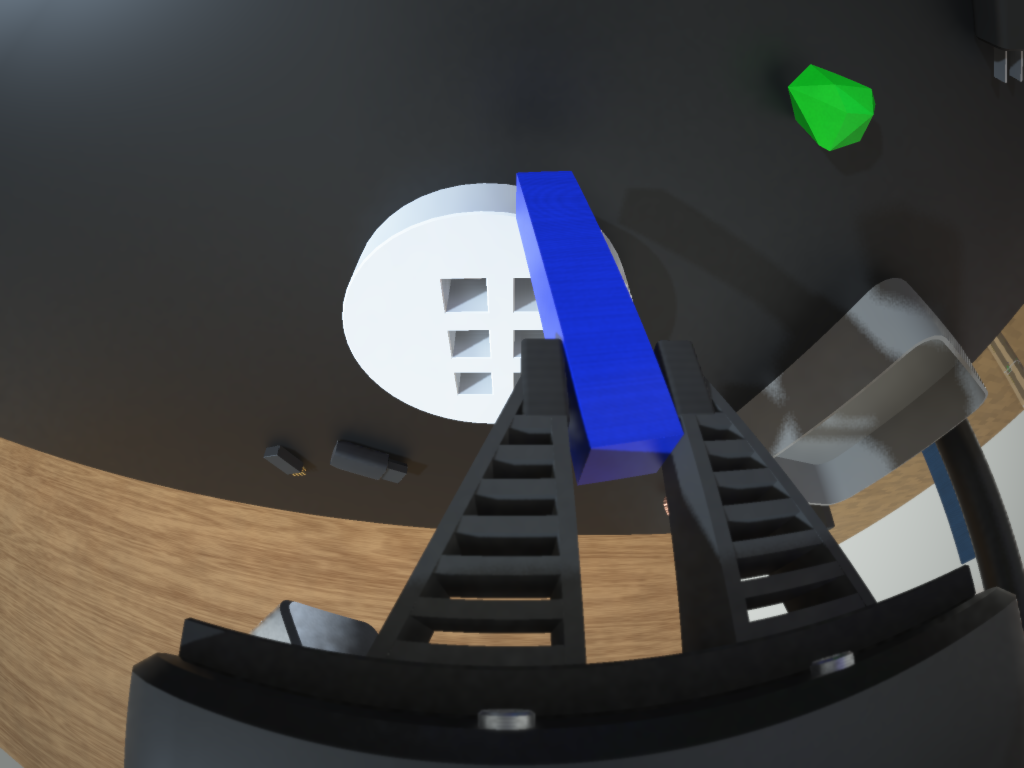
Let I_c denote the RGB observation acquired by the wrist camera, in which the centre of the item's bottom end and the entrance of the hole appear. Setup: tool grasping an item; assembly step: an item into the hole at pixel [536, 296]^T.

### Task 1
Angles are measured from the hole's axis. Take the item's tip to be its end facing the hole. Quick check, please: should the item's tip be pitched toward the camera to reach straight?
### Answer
No
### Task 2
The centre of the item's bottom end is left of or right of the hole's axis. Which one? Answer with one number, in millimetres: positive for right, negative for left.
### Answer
+5
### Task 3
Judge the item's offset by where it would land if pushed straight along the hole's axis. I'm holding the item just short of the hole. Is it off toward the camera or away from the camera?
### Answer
It's off toward the camera.
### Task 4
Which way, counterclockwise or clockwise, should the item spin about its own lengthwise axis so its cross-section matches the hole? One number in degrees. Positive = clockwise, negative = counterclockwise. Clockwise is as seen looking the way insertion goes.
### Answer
0
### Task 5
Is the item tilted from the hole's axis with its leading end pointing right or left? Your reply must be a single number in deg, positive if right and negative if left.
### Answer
-7
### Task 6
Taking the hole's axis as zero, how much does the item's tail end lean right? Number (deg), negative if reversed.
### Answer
+7
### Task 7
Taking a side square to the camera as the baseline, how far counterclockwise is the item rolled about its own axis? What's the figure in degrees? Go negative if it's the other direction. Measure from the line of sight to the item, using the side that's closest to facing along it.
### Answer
-20
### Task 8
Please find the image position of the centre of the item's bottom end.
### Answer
(542, 194)
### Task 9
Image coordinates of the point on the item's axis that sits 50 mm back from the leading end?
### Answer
(590, 335)
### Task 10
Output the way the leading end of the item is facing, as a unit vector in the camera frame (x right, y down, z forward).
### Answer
[-0.13, -0.82, 0.56]
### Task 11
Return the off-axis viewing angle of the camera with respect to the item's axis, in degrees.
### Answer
33°
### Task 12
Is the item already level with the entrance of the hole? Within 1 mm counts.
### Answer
no
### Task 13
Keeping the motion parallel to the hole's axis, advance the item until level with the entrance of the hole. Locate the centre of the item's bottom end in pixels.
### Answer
(541, 182)
